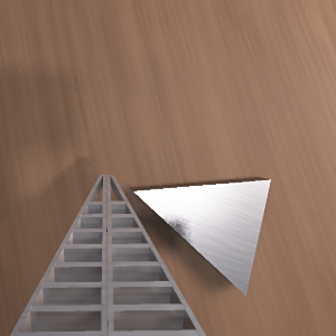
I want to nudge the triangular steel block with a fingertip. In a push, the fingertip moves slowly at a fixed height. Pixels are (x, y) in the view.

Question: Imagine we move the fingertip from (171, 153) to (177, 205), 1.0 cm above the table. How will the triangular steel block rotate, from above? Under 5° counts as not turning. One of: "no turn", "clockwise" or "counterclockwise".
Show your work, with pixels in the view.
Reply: In the view, it goes mostly down.
The center of mass is at (212, 217).
The push's line passes left of the center of mass.
Pushing down, left of the center of mass, turns it counterclockwise.
Answer: counterclockwise
